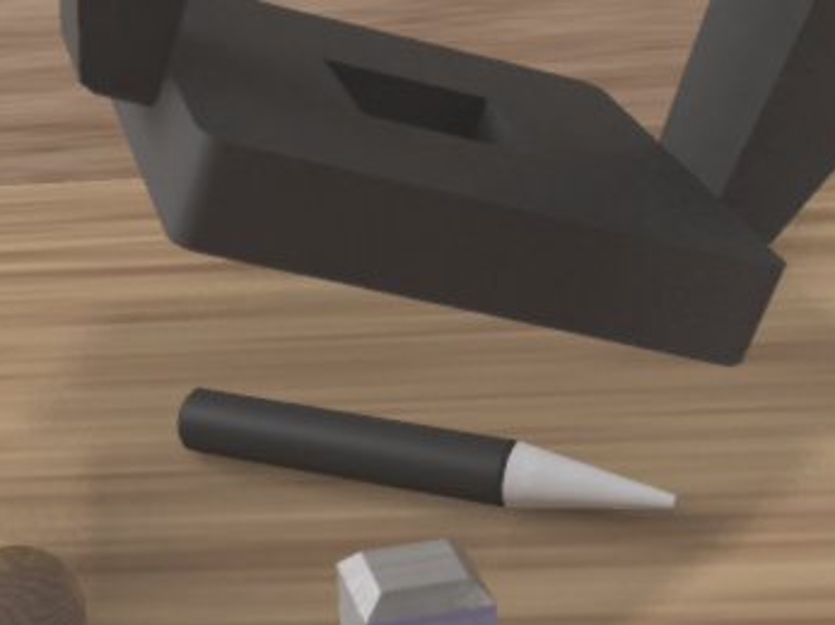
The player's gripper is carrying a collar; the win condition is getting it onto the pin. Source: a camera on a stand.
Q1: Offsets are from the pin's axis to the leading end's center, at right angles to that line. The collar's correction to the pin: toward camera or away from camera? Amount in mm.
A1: Toward camera, 5.9 mm.
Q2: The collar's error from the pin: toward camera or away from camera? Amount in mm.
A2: Away from camera, 5.9 mm.
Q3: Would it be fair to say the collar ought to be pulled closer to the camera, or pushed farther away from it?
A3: pulled
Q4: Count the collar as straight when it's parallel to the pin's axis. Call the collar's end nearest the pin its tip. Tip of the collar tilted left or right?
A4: Left
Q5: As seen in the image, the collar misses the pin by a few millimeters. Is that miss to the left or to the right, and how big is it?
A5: To the left, 0.6 mm
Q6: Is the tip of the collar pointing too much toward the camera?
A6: Yes
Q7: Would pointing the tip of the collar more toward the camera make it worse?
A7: Yes
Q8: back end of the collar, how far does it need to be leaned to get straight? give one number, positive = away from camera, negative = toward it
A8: -3°
